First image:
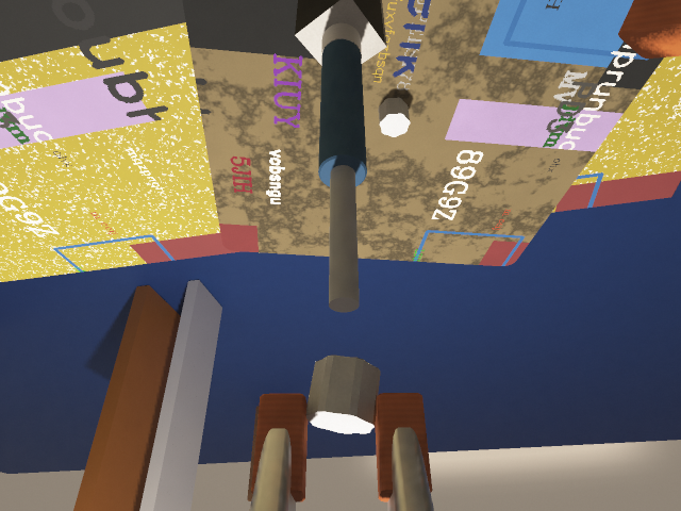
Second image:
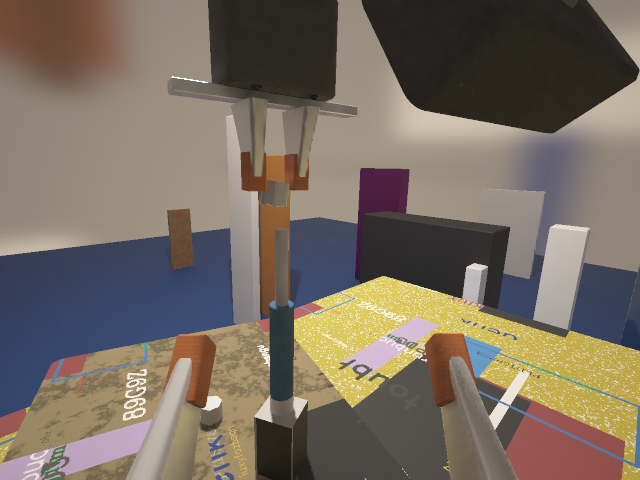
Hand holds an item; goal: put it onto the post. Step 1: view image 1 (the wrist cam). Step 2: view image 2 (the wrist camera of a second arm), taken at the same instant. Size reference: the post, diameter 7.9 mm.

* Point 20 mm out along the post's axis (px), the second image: (281,195)
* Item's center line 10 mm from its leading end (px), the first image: (342,406)
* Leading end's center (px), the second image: (272,205)
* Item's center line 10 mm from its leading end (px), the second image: (275,188)
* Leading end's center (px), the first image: (347,368)

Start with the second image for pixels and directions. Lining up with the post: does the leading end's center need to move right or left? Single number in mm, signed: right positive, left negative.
+5.0

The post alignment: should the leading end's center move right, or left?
Right
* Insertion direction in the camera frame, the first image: [0.00, -0.82, 0.57]

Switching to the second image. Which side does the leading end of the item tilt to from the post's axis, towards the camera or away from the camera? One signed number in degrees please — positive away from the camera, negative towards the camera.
-4
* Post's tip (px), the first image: (344,305)
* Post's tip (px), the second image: (281,229)
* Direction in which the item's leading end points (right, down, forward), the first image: [0.15, -0.81, 0.57]
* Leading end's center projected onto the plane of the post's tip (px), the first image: (347,322)

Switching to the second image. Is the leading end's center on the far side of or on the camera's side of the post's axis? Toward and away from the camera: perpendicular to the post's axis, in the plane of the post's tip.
Far side

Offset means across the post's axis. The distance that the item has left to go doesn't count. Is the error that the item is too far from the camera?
Yes
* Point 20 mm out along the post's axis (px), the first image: (344,380)
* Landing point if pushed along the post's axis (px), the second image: (273,226)
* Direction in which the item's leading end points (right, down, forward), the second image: [-0.15, 0.98, 0.13]
